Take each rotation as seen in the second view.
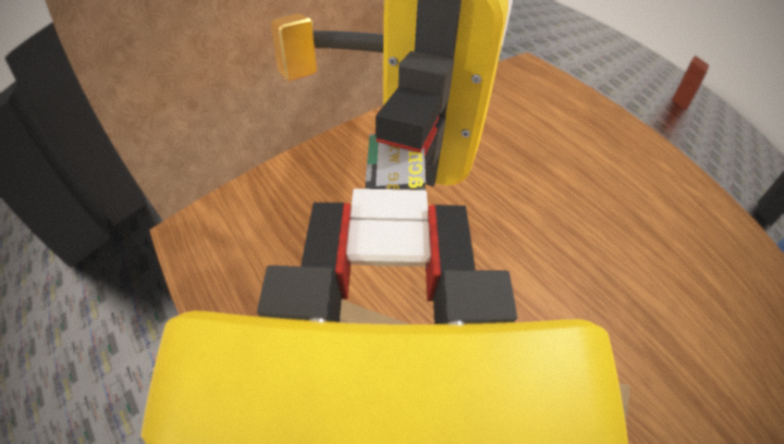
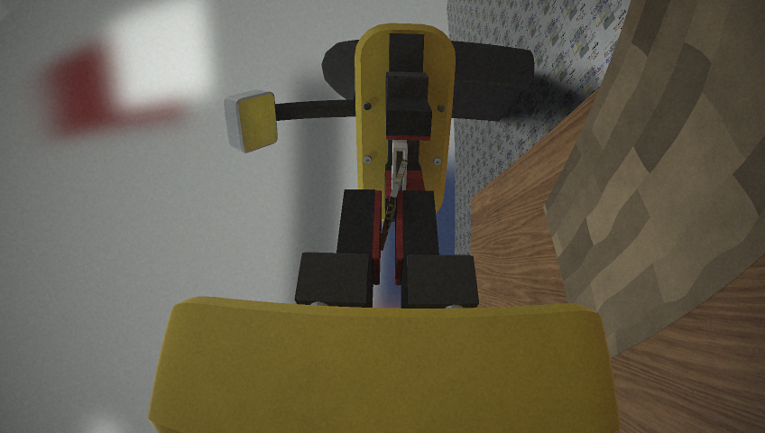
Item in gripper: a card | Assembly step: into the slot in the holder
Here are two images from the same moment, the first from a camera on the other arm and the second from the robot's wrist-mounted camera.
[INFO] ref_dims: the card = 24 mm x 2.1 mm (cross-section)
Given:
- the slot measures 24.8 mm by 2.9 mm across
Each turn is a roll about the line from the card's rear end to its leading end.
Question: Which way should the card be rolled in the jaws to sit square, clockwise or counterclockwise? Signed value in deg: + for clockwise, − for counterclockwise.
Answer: -11
